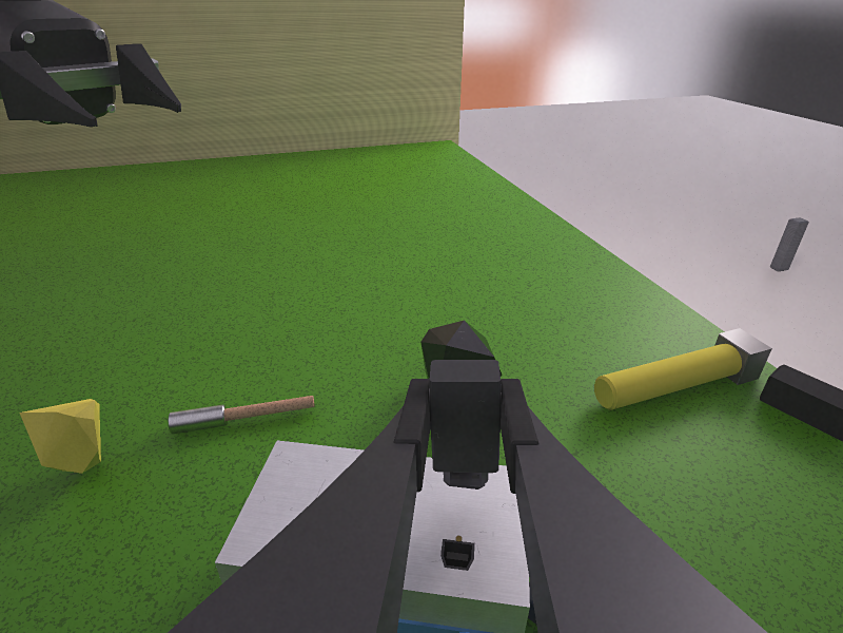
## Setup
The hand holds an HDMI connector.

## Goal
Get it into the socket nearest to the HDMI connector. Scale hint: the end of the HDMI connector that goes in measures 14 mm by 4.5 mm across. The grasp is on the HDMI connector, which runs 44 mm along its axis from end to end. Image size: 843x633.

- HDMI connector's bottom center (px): [465, 480]
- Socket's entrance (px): [464, 482]
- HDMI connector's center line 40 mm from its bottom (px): [464, 381]
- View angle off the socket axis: 40.2°
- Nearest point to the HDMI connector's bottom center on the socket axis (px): [465, 461]
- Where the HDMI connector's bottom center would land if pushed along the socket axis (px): [464, 501]
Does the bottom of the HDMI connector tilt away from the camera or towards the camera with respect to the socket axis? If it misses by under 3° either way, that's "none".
none
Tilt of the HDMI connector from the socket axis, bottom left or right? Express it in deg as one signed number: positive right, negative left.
3.3
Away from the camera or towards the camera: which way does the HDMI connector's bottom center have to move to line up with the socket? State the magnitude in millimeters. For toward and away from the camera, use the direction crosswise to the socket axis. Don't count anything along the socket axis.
Away, 8 mm
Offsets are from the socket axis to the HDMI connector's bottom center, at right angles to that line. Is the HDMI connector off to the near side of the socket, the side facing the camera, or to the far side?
near
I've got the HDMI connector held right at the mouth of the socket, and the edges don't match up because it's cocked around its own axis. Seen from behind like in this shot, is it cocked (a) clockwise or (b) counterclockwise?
b
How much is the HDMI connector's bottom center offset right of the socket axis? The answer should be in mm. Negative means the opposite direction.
1
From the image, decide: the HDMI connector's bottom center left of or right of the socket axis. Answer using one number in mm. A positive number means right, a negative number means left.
1
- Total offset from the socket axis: 8 mm
